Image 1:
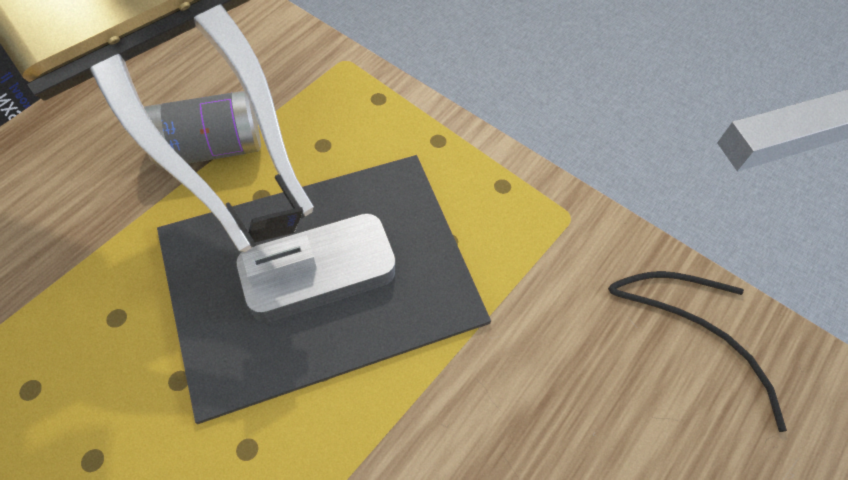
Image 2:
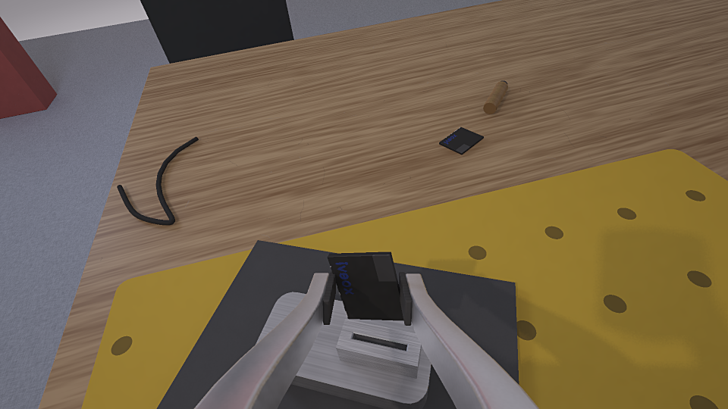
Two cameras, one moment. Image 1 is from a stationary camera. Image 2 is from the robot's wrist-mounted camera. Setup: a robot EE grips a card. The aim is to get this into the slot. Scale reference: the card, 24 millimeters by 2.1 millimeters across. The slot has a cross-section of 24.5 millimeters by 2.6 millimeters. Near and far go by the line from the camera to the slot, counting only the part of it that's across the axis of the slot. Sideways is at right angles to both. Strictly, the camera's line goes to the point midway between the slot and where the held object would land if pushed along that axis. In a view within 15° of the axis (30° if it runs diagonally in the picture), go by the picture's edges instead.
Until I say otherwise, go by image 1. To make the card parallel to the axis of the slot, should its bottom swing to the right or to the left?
right
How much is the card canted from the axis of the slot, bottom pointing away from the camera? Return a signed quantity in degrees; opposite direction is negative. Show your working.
Bottom at [270, 236]
30 mm back along its center line: [277, 215]
If it were straight, that would be at [259, 205]
The difference has a component of 13.8 px nearer to the camera
At about 1.81 px/mm, that's 13.8 / 1.81 = 7.6 mm
Its top leans asin(7.6 / 30) = 15° that way, so its bottom points further from the camera
=> 15
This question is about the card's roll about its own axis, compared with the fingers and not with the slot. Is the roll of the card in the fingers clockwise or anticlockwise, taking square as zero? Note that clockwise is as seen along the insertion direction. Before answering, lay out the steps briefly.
Across its bottom, its midline runs from [247, 242] to [293, 231]
Square in the fingers, that would run from [249, 247] to [291, 226]
So it's rolled about 14° clockwise
=> clockwise
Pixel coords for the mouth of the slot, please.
[277, 255]
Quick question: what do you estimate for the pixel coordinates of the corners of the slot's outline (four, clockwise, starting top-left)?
[254, 260], [299, 247], [300, 251], [255, 264]
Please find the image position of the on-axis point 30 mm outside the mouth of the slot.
[267, 227]
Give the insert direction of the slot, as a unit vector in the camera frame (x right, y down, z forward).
[-0.04, 0.48, 0.88]
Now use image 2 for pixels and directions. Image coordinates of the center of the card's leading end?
[376, 318]
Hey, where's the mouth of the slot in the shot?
[379, 341]
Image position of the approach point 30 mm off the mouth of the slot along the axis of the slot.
[375, 306]
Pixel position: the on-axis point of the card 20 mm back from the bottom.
[365, 279]
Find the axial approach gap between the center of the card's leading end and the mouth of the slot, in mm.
20.9
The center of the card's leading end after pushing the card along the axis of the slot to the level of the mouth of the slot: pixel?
[379, 341]
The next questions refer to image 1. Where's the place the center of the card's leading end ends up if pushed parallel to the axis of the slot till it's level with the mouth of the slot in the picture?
[277, 255]
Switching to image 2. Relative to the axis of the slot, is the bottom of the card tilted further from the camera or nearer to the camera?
nearer
